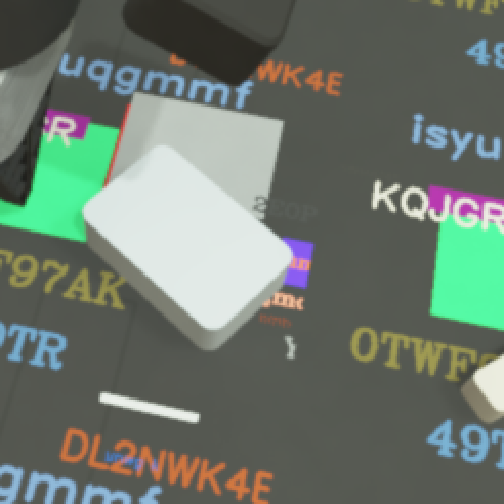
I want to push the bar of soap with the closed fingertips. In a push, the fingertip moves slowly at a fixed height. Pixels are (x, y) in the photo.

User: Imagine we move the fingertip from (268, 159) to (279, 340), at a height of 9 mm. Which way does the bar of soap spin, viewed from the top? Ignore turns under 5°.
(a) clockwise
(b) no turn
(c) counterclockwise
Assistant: a

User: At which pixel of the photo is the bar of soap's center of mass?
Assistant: (185, 246)
